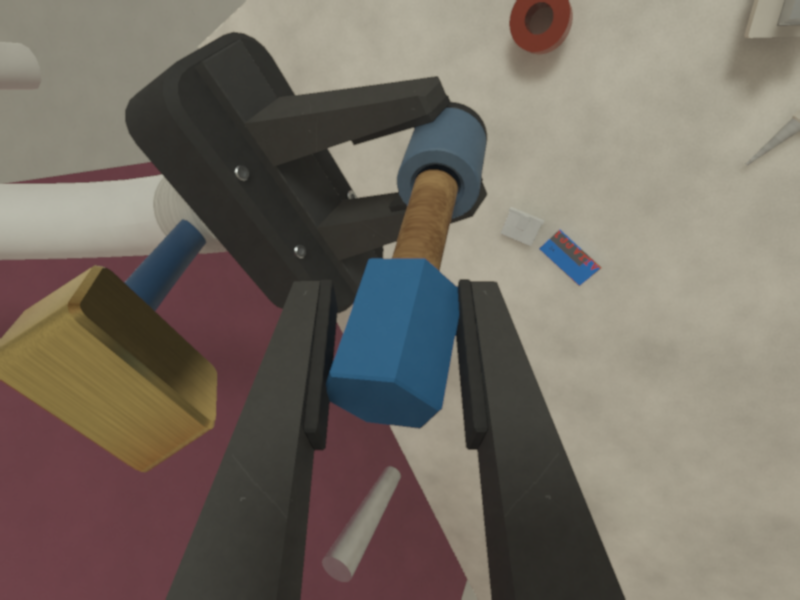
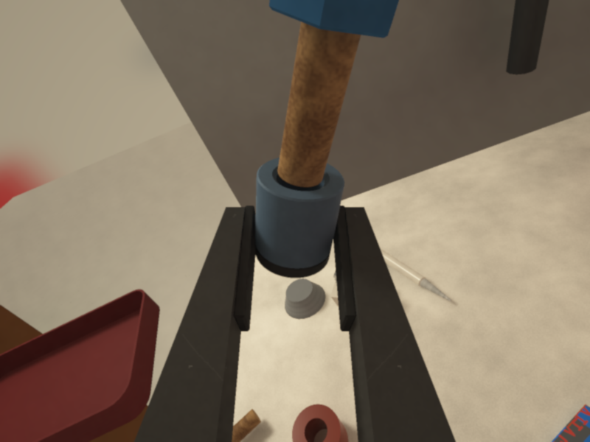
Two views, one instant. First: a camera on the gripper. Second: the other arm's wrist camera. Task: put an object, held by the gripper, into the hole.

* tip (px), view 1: (435, 188)
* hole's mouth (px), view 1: (437, 187)
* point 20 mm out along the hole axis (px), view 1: (423, 238)
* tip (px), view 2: (300, 173)
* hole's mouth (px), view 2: (301, 175)
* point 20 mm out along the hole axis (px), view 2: (310, 89)
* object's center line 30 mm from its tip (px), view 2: (329, 33)
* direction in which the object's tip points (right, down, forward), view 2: [-0.17, 0.74, 0.65]
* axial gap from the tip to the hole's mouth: 0.6 mm
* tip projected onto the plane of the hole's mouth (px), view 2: (300, 175)
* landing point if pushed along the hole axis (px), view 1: (436, 186)
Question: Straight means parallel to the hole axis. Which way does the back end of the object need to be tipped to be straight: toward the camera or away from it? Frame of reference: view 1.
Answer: The back end needs to be tipped toward the camera.
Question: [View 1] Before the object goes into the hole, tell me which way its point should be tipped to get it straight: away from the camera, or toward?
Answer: Away
